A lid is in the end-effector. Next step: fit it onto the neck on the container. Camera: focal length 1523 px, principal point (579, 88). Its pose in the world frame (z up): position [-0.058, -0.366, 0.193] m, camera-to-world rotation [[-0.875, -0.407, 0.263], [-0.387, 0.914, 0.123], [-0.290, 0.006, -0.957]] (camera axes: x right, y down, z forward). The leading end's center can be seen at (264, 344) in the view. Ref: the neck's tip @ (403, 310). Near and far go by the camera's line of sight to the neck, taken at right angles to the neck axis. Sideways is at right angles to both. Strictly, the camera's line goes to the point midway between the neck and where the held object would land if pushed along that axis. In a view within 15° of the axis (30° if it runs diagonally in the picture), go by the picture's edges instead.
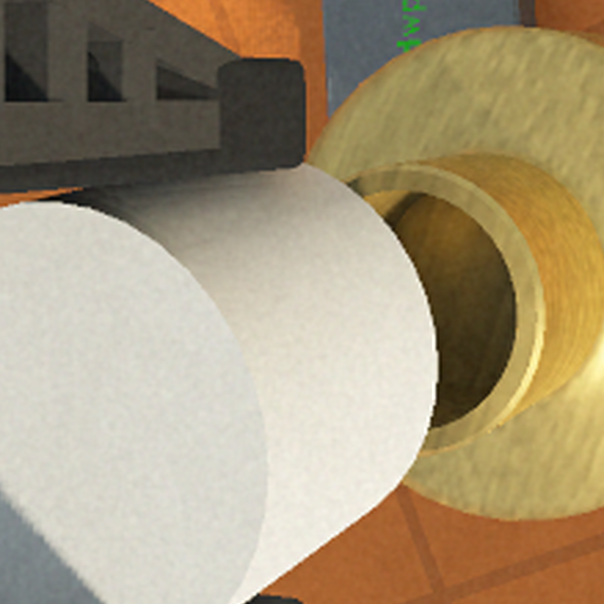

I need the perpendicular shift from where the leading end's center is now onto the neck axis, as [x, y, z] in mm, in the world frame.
[-6.8, -5.2, 0.0]
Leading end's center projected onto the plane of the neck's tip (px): (289, 335)

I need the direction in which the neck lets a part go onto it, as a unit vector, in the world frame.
[0.00, 0.00, -1.00]

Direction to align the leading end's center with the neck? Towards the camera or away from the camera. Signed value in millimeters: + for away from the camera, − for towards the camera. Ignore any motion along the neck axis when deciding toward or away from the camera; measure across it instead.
-8.5

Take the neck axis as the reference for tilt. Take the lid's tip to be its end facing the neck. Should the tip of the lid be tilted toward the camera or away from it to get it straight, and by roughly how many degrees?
Away from the camera, 5.5°

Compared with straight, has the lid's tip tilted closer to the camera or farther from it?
Closer to the camera.
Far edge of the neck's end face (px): (279, 354)

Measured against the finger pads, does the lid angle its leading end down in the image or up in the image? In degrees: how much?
Up, 5.6°
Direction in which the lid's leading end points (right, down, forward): [0.35, -0.10, 0.93]

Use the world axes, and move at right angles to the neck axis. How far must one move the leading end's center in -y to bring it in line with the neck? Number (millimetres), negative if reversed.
5.2
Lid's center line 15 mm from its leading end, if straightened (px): (132, 389)

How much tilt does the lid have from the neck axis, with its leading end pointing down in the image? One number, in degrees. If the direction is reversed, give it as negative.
-3.5
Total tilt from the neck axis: 6.5°
